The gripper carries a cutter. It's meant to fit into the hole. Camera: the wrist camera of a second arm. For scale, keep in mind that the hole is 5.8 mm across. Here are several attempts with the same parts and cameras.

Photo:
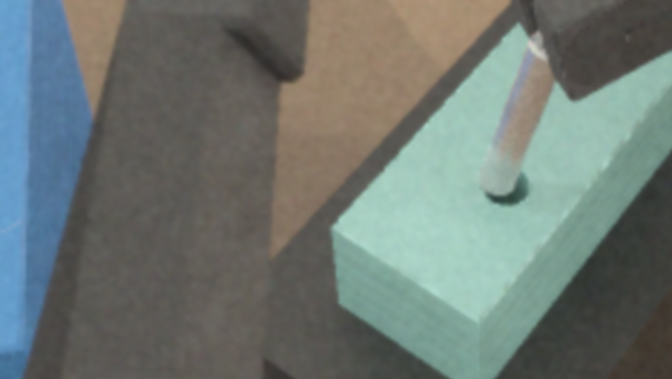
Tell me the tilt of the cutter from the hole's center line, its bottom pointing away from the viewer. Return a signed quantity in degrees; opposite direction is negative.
-6

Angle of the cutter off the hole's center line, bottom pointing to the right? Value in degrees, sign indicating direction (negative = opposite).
-13

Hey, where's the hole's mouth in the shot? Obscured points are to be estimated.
(507, 184)

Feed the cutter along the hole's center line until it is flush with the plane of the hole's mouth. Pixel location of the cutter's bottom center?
(494, 194)

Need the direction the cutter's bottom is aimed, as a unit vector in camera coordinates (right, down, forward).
[-0.26, 0.75, 0.61]

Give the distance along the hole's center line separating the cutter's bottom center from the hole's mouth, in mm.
2.5 mm

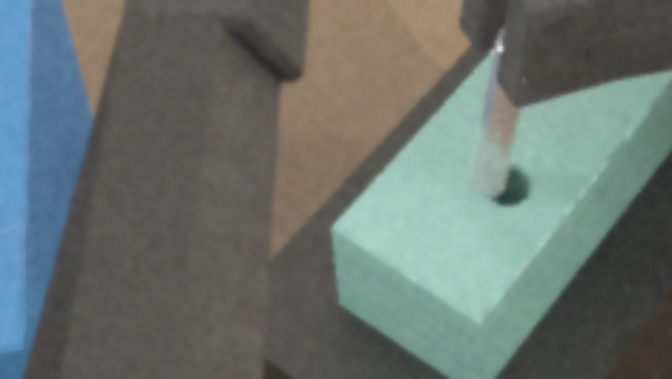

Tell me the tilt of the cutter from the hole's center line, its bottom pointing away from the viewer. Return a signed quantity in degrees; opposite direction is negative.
-8

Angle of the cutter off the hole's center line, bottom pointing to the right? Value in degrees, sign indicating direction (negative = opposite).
-7

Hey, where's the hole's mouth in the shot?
(507, 184)

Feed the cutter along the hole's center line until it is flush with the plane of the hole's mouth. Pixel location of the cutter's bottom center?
(487, 187)

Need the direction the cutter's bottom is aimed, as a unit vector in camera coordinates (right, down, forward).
[-0.15, 0.78, 0.61]

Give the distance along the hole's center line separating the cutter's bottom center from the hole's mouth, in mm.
0.5 mm

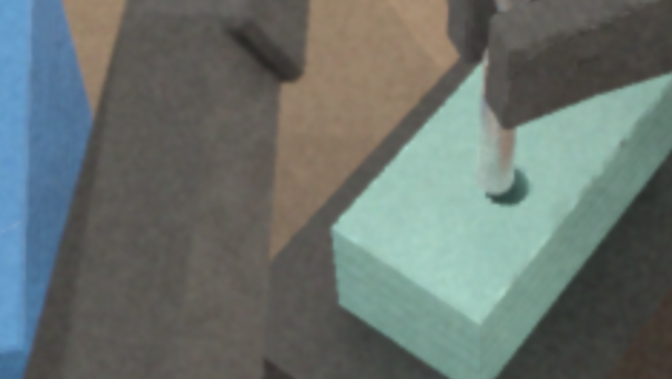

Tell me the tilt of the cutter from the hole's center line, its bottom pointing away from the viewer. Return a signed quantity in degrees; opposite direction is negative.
1

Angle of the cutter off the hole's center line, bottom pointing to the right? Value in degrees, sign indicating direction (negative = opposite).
-2

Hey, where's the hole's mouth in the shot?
(507, 184)

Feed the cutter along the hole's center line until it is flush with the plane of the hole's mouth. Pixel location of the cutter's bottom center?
(493, 204)

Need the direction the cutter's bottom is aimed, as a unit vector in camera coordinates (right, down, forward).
[-0.06, 0.69, 0.72]

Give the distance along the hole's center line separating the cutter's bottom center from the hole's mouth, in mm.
5.4 mm
